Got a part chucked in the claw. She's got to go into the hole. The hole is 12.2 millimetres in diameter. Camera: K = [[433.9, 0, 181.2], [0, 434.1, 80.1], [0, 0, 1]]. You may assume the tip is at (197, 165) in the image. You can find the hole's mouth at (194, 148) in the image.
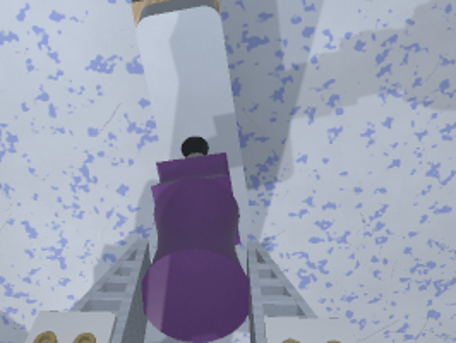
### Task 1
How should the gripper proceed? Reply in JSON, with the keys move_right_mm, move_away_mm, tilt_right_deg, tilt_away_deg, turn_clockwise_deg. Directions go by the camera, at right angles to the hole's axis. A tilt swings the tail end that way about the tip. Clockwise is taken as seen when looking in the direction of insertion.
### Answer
{"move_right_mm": 0.1, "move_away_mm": -1.8, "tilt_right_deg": 4, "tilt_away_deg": 5, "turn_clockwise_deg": 0}
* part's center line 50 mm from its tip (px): (196, 241)
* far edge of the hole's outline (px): (196, 160)
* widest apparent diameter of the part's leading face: 27 px
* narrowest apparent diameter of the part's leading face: 25 px
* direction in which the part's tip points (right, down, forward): [0.04, -0.27, 0.96]
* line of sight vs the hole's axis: 30°
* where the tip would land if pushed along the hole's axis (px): (195, 152)
